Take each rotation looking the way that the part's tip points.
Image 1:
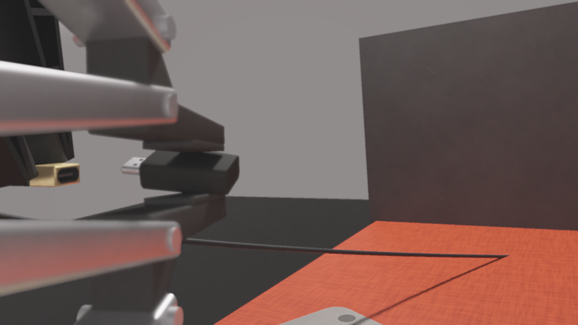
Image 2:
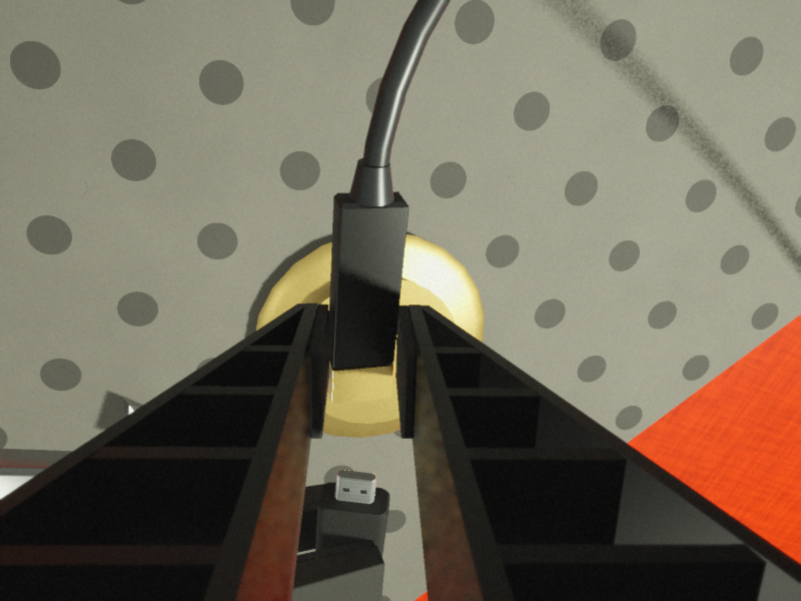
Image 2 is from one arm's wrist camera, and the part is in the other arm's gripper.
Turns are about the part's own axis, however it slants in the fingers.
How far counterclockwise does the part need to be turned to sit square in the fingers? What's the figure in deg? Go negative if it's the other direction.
-23
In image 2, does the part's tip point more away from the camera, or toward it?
toward
